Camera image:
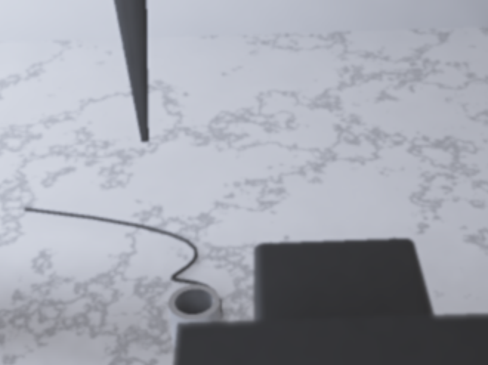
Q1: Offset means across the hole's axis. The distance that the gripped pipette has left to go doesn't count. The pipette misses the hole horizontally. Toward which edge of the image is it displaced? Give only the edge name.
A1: left
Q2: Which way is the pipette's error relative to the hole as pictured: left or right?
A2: Left
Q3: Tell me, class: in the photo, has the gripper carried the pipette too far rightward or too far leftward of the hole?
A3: It has carried it too far leftward.
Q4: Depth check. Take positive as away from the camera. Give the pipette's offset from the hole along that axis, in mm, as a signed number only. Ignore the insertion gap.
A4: -5
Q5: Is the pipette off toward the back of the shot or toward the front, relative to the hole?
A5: Toward the front
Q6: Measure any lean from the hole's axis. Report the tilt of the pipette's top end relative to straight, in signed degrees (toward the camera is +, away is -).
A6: -12°
